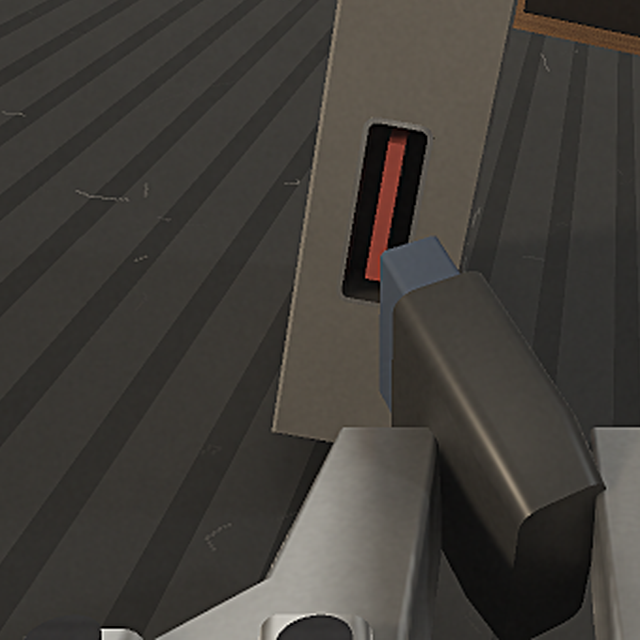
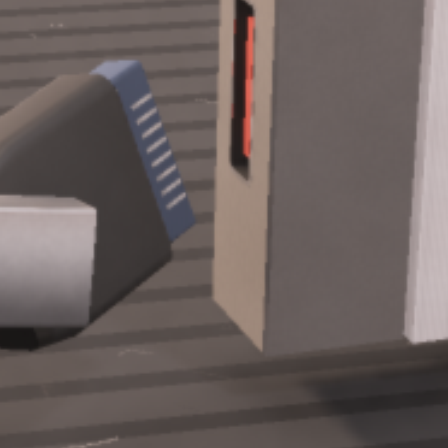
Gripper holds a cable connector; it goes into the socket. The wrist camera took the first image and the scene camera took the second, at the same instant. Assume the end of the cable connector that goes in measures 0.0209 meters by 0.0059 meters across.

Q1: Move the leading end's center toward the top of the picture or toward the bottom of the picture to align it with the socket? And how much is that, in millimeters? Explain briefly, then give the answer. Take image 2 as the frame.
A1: Leading end at (151, 143), socket at (242, 88)
Gap along the axis ≈ 12.8 mm
Pushed straight in, it lands at (255, 132)
Its miss has a component of 45.1 px toward the bottom of the picture
Scale that way ≈ 8.63 px/mm
Offset = 45.1 / 8.63 = 5.2 mm
Answer: up, 5.2 mm
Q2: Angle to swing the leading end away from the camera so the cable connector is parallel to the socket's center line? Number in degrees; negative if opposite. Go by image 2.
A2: -28
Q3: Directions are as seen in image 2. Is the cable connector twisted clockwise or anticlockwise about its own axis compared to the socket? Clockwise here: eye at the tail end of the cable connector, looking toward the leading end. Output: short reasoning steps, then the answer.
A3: Across its leading end, its midline runs from (122, 59) to (179, 224)
Matched to the socket, that would run from (136, 60) to (166, 222)
So it's rolled about 11° anticlockwise
Answer: anticlockwise
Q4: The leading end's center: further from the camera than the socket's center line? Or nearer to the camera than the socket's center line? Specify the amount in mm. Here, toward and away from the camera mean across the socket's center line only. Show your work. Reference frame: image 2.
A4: Image 2: leading end at (151, 143), socket at (242, 88)
Image 1: leading end at (406, 316), socket at (383, 216)
Let g be the gap along the axis, d the offset away from image 2's camera, and s the offset downward in image 2
s ≈ 5.2 mm
In image 2 it looks 11.0 mm out along the axis: 0.94 g + 0.35 d = 11.0
In image 1 it looks 4.9 mm across the axis (right is positive): -0.9 d + 0.43 s = 4.9
Solving: g = 12.8 mm, d = -3.0 mm
Answer: nearer, 3.0 mm
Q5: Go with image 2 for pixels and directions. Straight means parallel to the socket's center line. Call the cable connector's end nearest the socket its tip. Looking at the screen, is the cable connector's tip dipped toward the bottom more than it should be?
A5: No
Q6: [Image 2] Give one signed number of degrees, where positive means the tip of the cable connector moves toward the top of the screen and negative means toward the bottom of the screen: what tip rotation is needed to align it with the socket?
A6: -22
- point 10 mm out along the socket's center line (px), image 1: (371, 260)
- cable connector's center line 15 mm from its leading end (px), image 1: (473, 432)
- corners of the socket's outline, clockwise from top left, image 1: (369, 121), (429, 132), (396, 306), (340, 296)
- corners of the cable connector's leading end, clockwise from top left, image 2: (103, 60), (141, 58), (198, 224), (161, 223)
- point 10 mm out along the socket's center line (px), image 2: (161, 96)
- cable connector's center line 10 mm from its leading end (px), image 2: (97, 183)
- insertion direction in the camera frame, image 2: [0.93, -0.14, 0.33]
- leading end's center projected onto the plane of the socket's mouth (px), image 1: (418, 255)
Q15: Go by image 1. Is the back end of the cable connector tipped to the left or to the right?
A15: right
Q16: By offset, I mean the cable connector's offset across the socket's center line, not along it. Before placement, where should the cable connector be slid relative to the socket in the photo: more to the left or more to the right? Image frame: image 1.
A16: It should be slid more to the left.
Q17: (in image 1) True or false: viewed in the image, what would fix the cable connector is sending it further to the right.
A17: False
